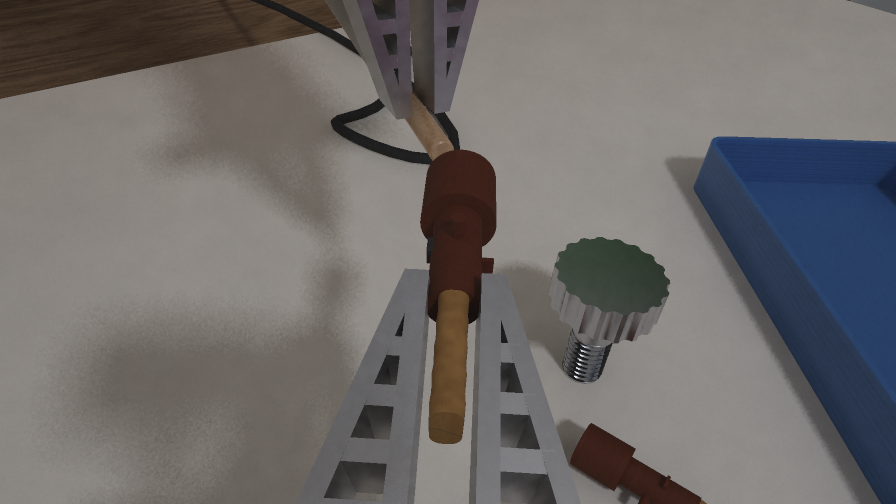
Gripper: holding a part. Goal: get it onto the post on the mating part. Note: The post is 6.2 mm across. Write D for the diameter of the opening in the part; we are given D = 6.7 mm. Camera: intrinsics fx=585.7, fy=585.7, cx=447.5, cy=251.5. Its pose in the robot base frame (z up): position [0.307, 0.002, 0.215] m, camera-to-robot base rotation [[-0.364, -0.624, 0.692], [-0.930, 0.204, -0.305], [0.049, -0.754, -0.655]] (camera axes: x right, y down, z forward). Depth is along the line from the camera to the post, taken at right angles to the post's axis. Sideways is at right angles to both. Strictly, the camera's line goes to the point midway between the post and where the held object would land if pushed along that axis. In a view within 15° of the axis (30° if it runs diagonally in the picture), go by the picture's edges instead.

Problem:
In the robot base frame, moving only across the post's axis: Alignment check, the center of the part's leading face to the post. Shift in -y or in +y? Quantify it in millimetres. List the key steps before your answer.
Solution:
Move right ≈ -0.1 mm, along [-0.01, -0.85, 0.53]
Move away from the camera ≈ 2.4 mm, along [0.01, -0.53, -0.85]
y: -0.1 × -0.85 + 2.4 × -0.53 = -1.2 mm
Answer: -y, 1.2 mm
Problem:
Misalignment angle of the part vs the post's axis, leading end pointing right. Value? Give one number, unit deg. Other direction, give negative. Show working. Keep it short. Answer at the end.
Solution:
Leading end at (461, 178)
50 mm back along its center line: (450, 360)
If it were straight, that would be at (577, 346)
The difference has a component of 110.1 px left
At about 6.2 px/mm, that's 110.1 / 6.2 = 17.8 mm
Its tail end leans asin(17.8 / 50) = 21° that way, so its leading end points right
Answer: +21
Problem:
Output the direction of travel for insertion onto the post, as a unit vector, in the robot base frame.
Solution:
[1.00, 0.00, 0.01]
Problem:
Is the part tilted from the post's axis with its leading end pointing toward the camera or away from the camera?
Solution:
Away
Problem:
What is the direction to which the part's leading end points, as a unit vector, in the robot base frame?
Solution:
[0.91, -0.41, 0.02]
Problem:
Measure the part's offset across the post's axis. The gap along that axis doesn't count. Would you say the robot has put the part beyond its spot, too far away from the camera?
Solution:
No
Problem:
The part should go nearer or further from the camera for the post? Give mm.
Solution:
Further, 2.4 mm.
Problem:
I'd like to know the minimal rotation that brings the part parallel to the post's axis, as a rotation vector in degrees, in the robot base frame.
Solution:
[0, 1, 24]
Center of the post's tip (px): (442, 152)
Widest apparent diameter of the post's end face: 26 px
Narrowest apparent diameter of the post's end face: 20 px
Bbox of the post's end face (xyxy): [430, 141, 454, 163]
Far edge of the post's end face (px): (448, 161)
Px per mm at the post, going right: 4.2
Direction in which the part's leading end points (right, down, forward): [0.05, -0.67, 0.74]
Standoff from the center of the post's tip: 14.2 mm
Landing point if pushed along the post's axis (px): (438, 146)
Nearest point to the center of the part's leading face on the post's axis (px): (465, 185)
